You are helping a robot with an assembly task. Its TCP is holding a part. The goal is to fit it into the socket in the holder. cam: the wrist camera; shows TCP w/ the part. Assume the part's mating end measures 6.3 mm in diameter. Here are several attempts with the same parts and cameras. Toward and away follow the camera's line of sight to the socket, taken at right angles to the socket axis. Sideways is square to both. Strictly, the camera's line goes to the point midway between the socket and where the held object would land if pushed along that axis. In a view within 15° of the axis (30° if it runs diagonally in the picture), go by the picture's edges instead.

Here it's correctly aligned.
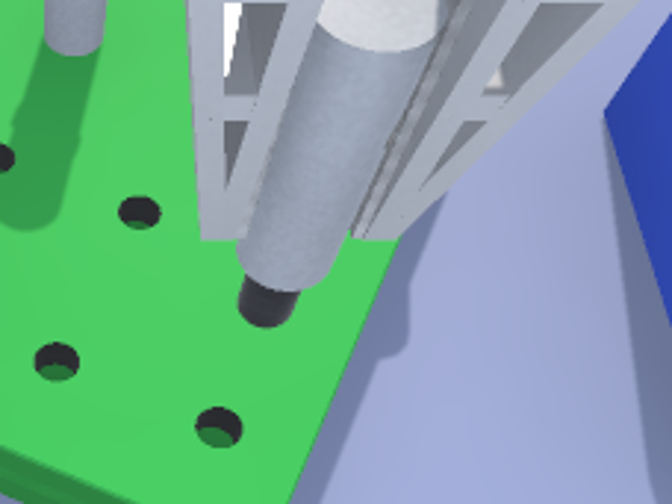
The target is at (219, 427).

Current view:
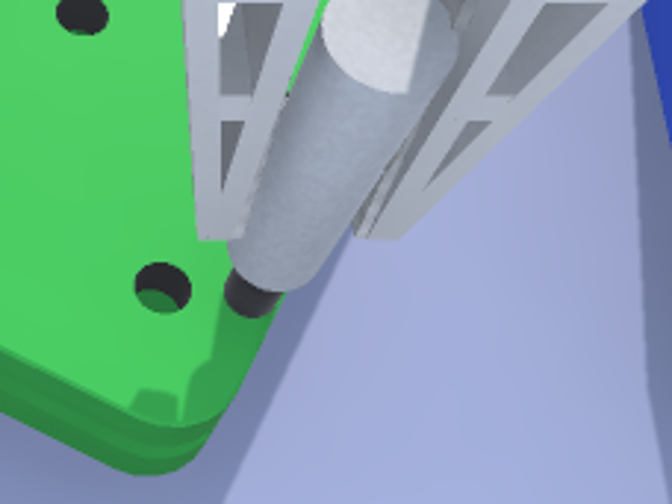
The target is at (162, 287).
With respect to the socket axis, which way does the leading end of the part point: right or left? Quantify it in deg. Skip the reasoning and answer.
0°
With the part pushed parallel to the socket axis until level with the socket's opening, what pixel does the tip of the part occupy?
(249, 295)

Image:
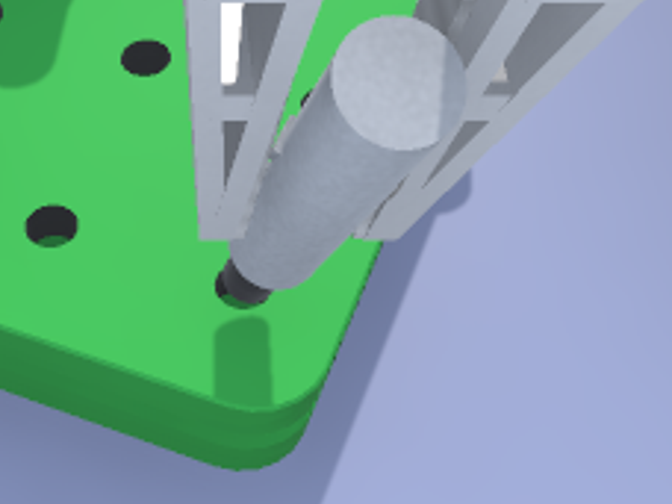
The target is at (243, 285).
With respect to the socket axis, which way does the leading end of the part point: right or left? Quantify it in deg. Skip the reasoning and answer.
left, 13°
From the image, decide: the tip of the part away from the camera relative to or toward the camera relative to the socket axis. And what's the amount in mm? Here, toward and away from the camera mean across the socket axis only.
toward, 1.5 mm
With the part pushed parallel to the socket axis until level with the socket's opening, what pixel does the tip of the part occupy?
(244, 296)

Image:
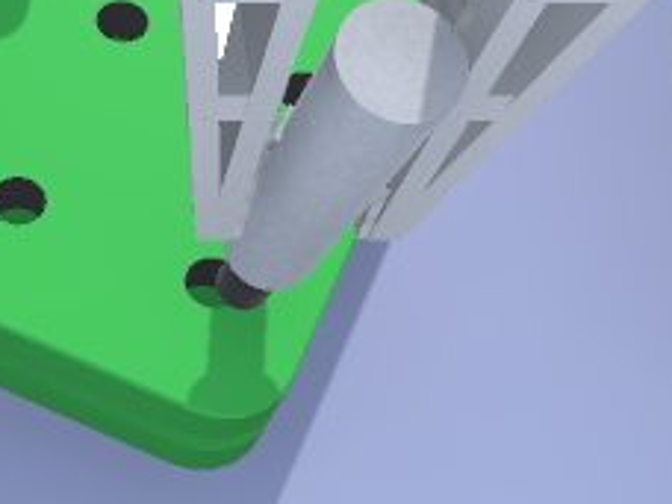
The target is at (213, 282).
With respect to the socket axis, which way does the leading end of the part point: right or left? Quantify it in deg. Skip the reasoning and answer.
left, 7°
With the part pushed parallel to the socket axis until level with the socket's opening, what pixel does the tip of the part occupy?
(240, 288)

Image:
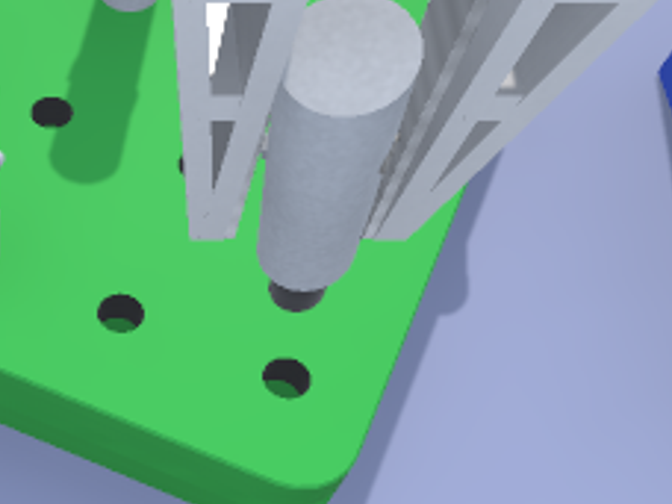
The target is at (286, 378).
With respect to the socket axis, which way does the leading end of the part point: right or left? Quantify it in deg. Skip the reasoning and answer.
right, 5°
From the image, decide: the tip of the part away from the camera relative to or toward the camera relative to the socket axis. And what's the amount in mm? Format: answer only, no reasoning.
toward, 5.1 mm
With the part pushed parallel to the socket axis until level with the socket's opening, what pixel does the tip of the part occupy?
(251, 398)

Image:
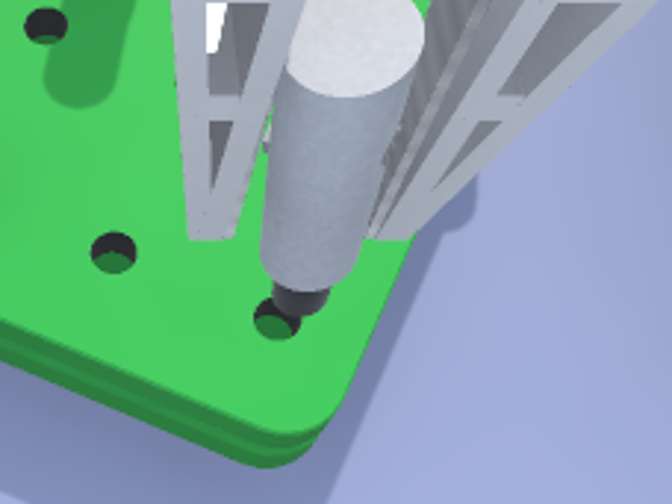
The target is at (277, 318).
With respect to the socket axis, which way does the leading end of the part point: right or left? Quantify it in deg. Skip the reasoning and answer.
right, 8°
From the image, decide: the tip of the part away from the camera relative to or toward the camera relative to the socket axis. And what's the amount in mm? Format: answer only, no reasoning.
toward, 9.3 mm
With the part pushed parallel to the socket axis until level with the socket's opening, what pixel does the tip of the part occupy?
(259, 378)

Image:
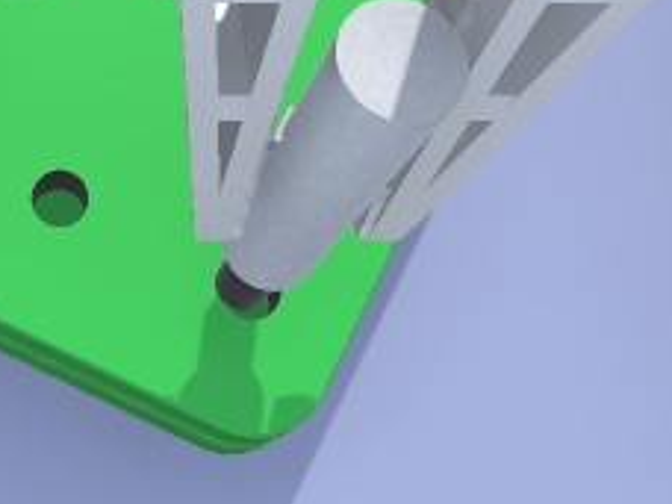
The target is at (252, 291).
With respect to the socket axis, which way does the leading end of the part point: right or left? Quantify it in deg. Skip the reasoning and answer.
left, 6°
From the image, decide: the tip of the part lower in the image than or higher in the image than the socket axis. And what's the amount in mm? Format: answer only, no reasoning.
lower, 0.1 mm
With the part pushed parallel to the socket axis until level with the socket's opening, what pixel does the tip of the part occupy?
(236, 292)

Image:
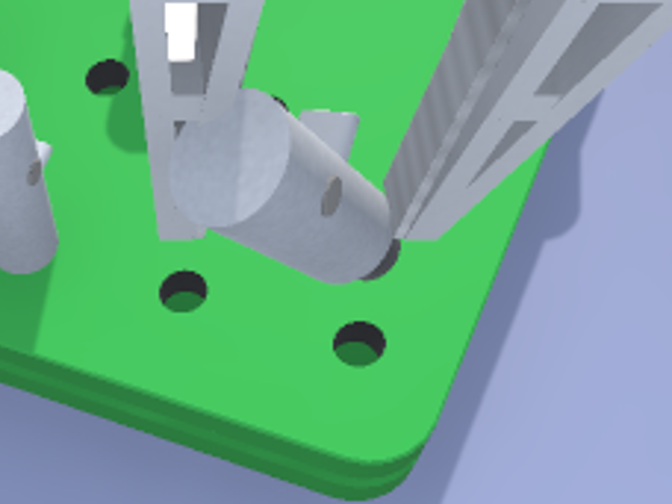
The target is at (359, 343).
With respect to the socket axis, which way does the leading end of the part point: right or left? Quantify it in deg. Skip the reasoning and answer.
right, 20°
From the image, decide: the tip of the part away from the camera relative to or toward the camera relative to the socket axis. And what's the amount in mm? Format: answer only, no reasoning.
toward, 0.7 mm
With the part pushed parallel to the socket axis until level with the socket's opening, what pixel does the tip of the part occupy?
(346, 346)
